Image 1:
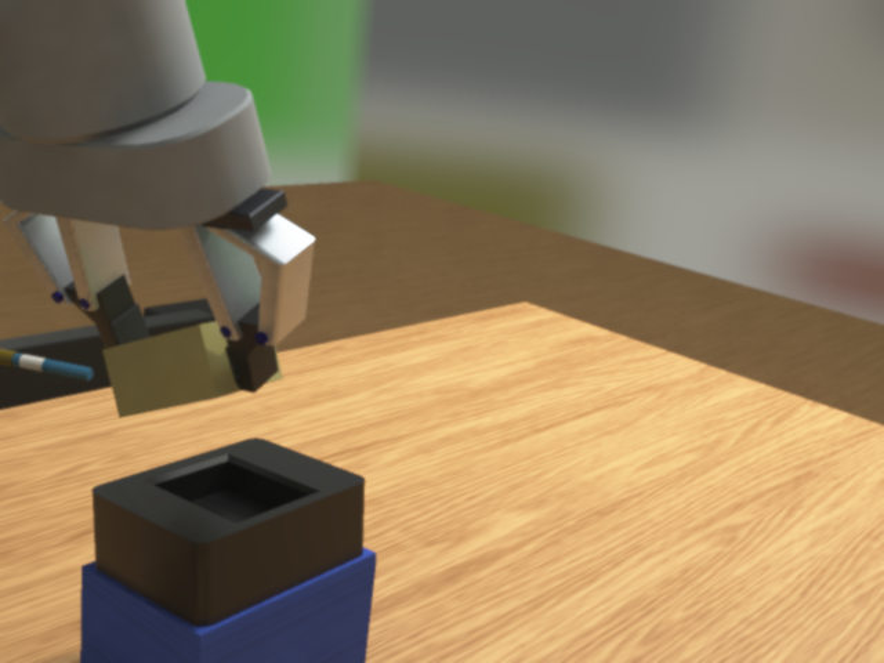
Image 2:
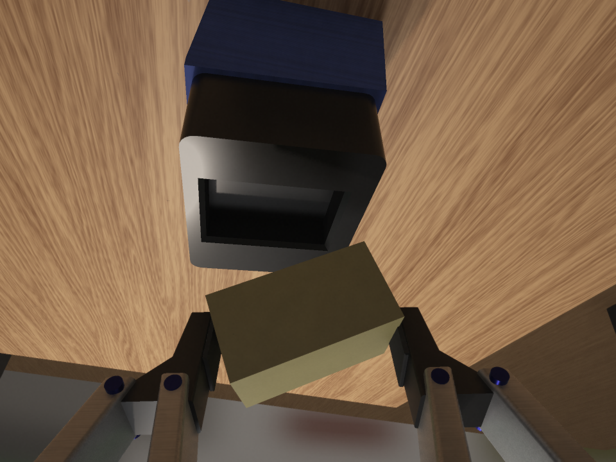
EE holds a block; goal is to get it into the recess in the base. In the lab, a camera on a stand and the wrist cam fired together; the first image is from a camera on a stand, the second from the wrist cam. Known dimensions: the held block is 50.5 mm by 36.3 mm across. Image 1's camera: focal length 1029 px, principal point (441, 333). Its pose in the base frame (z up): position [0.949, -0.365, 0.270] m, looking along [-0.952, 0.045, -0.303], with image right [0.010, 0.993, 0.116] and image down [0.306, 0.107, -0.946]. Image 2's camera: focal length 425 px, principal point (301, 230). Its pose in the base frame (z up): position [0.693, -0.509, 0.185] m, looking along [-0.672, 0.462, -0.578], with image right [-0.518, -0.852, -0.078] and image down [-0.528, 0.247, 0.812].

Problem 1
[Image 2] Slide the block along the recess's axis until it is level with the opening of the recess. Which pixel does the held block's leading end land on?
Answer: (289, 207)
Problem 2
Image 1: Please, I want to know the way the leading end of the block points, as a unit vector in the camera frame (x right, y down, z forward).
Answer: [0.23, 0.97, 0.03]
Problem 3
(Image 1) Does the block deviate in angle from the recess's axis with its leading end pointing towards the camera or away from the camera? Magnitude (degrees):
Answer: towards, 15.4°
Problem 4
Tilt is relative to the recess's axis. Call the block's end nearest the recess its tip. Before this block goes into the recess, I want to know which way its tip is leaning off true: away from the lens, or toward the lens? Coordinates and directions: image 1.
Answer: Toward the lens
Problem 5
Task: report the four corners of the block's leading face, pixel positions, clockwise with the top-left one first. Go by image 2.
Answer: (205, 295), (364, 240), (353, 289), (225, 335)
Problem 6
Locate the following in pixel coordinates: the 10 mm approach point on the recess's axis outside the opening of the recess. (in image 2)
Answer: (270, 240)
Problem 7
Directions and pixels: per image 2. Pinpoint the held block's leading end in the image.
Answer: (289, 291)
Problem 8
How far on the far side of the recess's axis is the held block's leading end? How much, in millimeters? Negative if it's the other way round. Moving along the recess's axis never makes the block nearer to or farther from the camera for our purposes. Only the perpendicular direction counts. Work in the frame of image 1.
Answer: -0.6
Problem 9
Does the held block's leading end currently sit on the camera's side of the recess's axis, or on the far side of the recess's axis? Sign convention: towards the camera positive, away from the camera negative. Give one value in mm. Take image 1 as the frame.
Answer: 0.6
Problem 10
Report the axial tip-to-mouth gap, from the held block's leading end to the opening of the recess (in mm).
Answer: 35.9 mm
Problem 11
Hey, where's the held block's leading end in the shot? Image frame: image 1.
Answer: (201, 398)
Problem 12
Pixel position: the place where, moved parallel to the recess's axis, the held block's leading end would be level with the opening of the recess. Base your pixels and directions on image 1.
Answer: (203, 487)
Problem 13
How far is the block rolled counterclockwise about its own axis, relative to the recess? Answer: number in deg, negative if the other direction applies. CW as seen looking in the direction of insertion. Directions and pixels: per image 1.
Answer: 10.3
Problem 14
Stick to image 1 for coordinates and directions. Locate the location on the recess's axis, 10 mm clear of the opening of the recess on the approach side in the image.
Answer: (231, 461)
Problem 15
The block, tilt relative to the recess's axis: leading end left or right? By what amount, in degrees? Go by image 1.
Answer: right, 12.7°
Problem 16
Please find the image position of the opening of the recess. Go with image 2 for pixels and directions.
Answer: (270, 219)
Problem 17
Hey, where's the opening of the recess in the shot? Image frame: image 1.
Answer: (231, 485)
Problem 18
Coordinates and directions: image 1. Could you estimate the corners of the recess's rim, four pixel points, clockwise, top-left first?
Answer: (151, 480), (227, 456), (313, 491), (236, 520)
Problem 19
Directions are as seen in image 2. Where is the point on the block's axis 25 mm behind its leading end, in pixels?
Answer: (317, 362)
